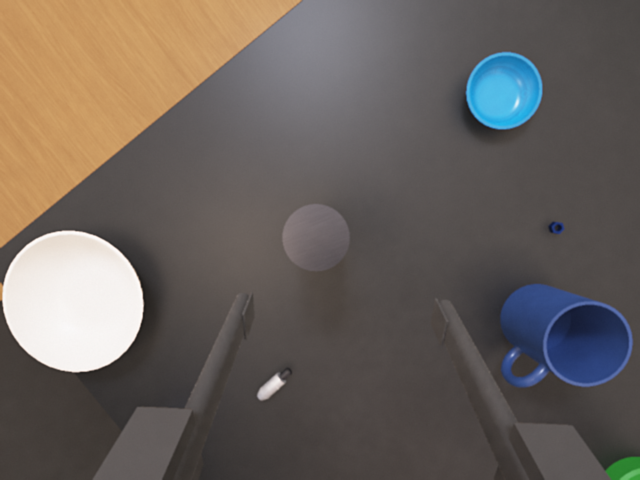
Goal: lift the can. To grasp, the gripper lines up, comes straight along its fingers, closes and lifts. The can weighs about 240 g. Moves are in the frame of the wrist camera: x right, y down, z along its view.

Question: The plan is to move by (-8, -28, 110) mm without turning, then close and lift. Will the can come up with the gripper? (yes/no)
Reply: yes

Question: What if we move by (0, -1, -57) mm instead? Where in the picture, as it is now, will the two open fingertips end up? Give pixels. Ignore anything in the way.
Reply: (224, 331) and (484, 341)

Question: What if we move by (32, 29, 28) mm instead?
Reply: (313, 341) and (468, 347)

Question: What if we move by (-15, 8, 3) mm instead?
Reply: (227, 317) and (402, 323)

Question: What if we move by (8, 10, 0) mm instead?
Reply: (268, 323) and (447, 329)
